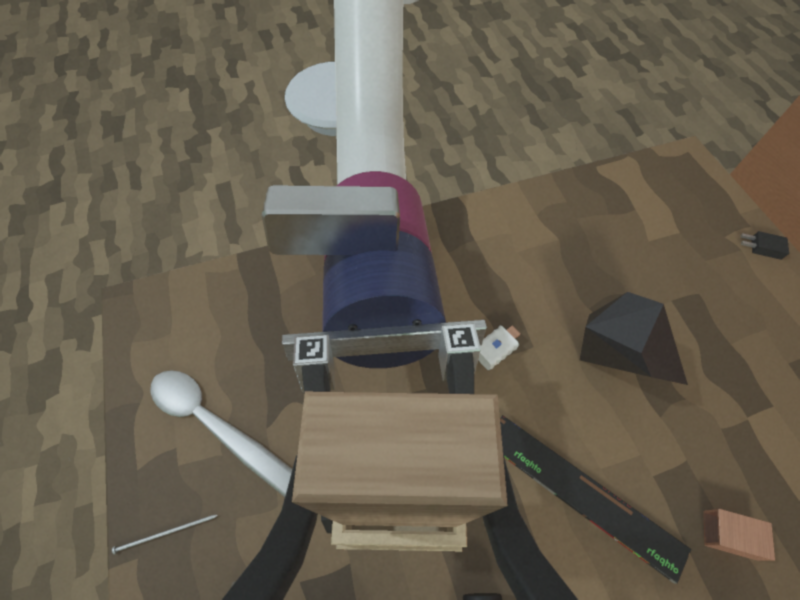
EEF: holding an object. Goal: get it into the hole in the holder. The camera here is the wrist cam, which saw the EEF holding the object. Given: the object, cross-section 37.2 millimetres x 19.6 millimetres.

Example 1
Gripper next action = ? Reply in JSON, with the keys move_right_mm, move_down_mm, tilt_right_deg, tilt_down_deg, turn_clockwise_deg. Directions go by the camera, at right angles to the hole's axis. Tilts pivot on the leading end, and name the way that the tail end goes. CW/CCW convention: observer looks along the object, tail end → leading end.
{"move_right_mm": 0.0, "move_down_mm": -0.7, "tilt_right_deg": 0, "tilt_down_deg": 0, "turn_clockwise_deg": 0}
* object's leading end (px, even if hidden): (399, 493)
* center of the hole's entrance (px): (399, 497)
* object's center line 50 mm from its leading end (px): (400, 471)
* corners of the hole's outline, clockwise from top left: (349, 465), (451, 467), (453, 531), (345, 529)
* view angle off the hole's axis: 5°
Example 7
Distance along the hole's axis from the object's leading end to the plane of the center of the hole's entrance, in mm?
Hard to tell when looking along the axis: probably 14 to 34 mm. A look from the side would settle it.
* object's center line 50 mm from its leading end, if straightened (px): (399, 471)
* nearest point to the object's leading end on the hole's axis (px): (399, 491)
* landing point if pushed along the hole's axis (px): (399, 499)
